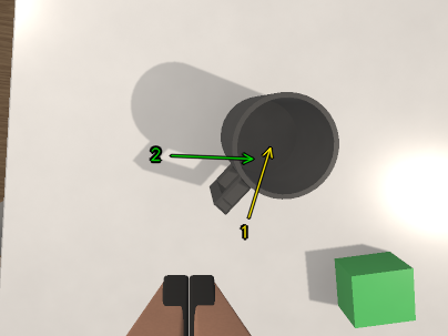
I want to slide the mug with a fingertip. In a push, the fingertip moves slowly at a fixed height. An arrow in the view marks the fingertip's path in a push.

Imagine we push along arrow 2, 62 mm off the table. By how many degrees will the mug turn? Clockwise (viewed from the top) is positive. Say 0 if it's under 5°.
-18
